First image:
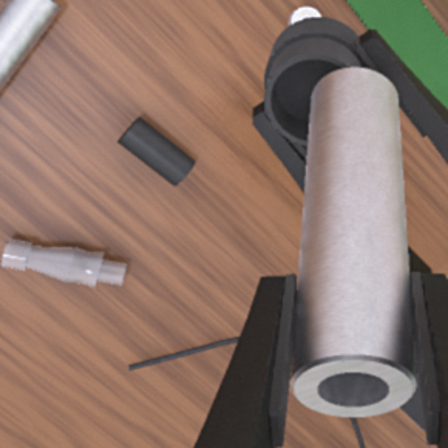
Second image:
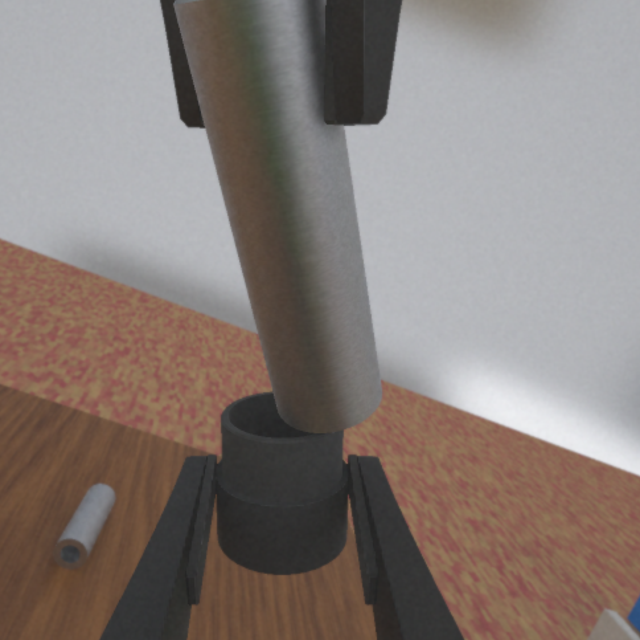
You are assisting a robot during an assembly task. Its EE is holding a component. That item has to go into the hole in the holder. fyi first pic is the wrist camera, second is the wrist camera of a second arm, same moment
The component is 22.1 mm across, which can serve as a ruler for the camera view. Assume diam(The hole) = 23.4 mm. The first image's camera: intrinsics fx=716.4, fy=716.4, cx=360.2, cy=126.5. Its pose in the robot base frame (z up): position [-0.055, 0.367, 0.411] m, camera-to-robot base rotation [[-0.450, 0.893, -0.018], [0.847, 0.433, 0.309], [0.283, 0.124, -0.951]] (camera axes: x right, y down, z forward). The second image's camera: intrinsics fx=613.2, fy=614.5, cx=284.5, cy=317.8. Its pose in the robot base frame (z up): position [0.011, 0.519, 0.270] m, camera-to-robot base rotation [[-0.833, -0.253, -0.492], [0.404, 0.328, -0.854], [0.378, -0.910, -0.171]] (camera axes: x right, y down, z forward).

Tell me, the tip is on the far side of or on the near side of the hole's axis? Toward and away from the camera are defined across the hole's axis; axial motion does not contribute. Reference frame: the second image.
near side
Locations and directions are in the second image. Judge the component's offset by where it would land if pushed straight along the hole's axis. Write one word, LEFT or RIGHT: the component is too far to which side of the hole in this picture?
RIGHT
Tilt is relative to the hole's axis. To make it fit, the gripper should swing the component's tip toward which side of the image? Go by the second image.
Left
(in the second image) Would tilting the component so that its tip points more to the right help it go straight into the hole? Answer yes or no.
no
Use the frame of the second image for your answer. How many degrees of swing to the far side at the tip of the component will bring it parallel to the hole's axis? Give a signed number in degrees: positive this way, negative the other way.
-15.7
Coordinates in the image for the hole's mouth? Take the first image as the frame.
x=315, y=101
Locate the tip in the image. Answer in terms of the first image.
x=354, y=101
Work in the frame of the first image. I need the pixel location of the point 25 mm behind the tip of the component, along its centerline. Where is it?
x=354, y=173
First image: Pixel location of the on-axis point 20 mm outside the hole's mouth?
x=311, y=133
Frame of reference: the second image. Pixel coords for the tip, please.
x=329, y=396
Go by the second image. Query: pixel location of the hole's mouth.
x=282, y=413
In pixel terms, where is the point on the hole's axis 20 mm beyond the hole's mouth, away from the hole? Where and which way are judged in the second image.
x=282, y=324
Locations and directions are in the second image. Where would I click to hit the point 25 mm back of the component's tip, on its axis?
x=308, y=292
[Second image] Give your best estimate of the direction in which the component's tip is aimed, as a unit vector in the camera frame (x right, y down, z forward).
[0.19, 0.85, 0.50]
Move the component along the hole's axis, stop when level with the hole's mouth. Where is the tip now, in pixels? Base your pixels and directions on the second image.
x=328, y=421
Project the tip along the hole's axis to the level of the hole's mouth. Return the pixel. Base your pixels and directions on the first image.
x=354, y=93
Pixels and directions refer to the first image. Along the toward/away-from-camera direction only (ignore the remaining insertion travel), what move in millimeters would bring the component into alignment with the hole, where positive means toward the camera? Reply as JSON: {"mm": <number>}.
{"mm": -2.7}
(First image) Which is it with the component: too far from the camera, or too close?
Too close to the camera, 2.7 mm.
